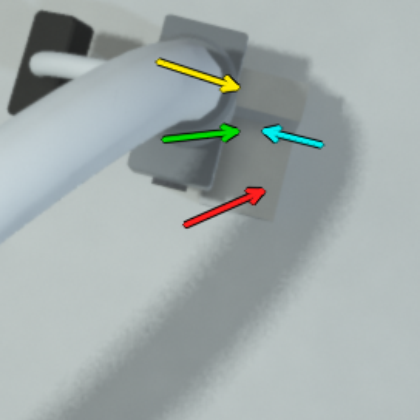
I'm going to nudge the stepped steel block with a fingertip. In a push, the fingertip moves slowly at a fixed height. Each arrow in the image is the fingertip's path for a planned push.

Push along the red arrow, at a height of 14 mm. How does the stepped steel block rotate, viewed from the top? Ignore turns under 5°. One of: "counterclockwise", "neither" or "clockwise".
counterclockwise
